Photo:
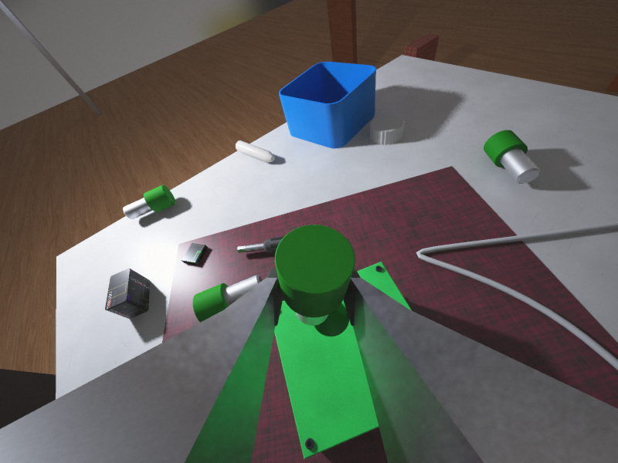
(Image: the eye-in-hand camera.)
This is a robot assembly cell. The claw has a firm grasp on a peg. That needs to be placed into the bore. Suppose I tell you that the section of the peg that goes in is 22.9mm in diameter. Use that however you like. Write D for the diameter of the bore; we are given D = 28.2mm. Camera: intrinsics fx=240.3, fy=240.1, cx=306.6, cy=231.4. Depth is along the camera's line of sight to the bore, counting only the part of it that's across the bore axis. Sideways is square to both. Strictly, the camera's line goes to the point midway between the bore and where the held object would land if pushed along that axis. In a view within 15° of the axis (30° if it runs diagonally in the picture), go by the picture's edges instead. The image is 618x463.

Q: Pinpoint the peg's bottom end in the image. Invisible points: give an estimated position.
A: (312, 308)

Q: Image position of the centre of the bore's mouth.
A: (330, 316)

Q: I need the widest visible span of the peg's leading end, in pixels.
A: 28

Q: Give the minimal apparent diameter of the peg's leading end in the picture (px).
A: 28

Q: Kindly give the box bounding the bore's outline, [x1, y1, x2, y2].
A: [312, 298, 349, 336]

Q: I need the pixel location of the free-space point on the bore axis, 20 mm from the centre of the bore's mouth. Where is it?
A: (327, 308)

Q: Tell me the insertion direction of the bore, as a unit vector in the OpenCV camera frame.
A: [0.19, 0.58, 0.79]

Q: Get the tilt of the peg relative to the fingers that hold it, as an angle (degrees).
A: 47

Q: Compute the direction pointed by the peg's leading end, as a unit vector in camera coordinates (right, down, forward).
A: [0.00, 0.58, 0.81]

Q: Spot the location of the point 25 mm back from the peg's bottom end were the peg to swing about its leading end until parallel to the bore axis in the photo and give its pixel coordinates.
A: (304, 294)

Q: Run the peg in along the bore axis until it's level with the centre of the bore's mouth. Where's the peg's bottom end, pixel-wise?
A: (318, 320)

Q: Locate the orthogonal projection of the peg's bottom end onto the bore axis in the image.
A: (325, 304)

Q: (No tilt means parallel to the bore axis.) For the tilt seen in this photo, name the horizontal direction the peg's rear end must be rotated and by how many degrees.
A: Left, 10°

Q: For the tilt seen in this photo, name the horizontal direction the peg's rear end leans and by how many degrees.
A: Right, 10°

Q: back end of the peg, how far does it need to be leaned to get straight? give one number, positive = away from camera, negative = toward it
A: +5°

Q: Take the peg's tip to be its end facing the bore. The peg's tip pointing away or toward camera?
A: away
